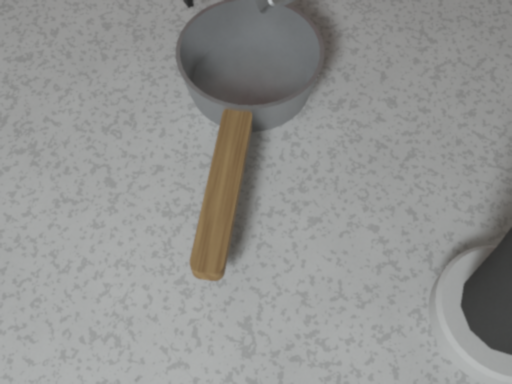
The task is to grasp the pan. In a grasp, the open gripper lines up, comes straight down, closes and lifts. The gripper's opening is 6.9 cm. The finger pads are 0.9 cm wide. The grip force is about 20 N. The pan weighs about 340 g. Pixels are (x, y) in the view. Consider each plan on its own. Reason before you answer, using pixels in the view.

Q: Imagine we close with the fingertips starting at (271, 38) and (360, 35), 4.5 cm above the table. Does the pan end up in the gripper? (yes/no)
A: Way in: clear.
Between the pads: nothing. They close 0.7 cm short of it.
Answer: no

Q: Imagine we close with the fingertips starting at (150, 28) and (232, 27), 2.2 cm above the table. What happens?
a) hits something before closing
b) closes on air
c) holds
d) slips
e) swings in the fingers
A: Way in: clear.
The fingers overlap it by 1.6 cm from their tips.
Width at the pads: 1.5 cm
Once gripped, the pads press on it about 20° from head-on.
Weight: about 340 g
Center of mass: (247, 82), 6.3 cm horizontally from the middle of where it's gripped
That's more twist than the pads can resist.
Answer: e
